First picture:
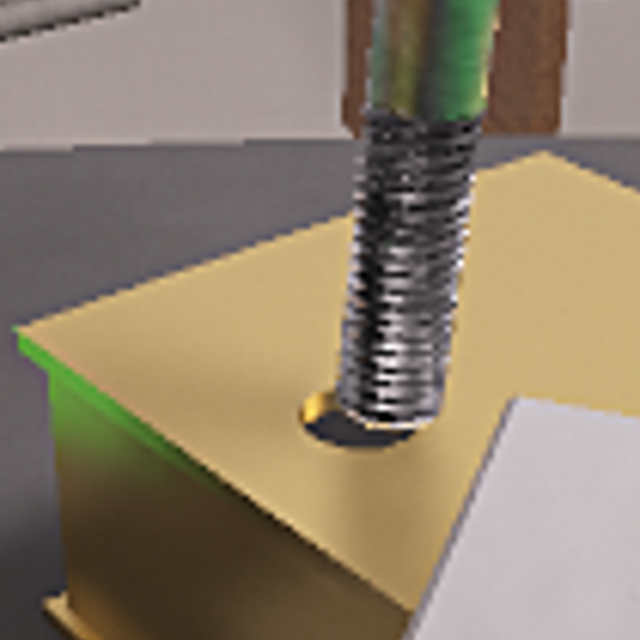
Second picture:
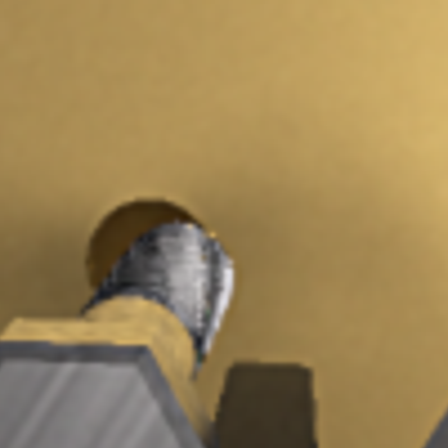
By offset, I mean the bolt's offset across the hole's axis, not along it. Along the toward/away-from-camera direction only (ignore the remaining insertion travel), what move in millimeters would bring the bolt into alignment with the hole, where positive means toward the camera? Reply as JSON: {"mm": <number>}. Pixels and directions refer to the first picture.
{"mm": -1.9}

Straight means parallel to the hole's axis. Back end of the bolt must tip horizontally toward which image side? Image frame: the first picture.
Left

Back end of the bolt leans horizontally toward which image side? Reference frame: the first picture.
Right

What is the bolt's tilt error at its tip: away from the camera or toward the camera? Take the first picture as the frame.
The tip is off by 3° away from the camera.

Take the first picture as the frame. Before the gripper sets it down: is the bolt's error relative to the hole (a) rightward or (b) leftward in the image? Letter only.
a
